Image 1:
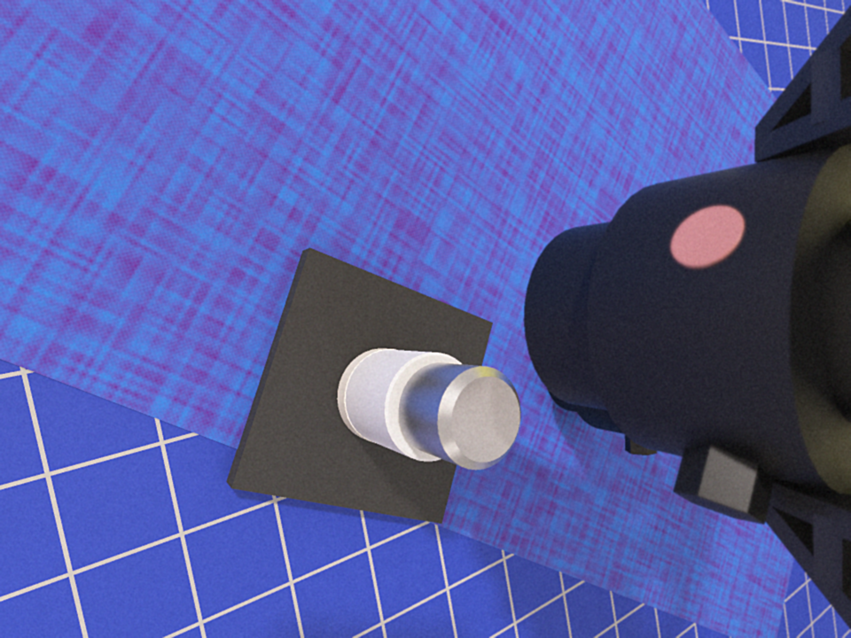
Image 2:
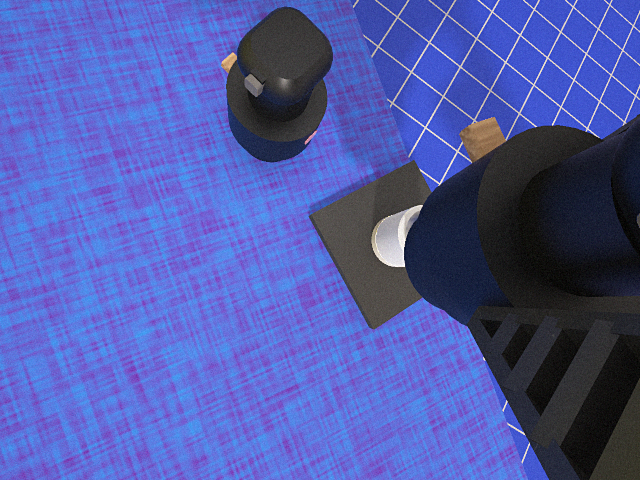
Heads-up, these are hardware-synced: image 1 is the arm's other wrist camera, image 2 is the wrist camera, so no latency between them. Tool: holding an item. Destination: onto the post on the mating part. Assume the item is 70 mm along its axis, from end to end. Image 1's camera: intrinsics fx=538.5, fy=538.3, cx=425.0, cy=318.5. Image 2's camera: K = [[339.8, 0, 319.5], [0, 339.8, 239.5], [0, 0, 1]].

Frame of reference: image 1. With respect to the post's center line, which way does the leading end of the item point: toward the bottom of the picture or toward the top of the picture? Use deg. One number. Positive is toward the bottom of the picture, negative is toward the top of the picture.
-1

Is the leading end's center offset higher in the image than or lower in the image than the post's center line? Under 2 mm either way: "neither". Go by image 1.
Higher

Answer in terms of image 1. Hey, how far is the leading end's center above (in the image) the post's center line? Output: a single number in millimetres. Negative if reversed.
21.7

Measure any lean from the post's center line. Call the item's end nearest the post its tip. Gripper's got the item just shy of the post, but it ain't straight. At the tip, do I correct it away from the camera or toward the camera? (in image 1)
Away

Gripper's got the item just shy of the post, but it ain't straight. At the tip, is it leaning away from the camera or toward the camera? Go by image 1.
Toward

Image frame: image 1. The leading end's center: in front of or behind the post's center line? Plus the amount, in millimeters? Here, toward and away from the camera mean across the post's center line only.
2.2 mm behind

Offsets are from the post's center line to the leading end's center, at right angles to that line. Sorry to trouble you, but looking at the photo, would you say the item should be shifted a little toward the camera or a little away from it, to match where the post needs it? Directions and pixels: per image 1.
toward

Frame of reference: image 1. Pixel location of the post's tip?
(486, 419)

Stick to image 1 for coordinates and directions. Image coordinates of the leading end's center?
(585, 315)

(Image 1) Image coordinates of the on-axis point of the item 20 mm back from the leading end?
(695, 317)

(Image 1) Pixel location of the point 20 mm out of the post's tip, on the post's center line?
(553, 434)

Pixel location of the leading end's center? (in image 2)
(453, 257)

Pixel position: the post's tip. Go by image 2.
(456, 228)

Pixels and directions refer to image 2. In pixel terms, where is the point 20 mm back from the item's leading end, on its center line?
(500, 246)

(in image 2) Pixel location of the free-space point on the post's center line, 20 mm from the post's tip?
(494, 219)

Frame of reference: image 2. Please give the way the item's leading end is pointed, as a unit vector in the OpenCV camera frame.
[-0.19, 0.18, 0.96]

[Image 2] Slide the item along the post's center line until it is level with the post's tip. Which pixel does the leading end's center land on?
(414, 260)

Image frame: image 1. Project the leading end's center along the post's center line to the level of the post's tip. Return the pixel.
(503, 318)

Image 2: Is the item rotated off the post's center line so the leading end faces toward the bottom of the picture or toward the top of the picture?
Down
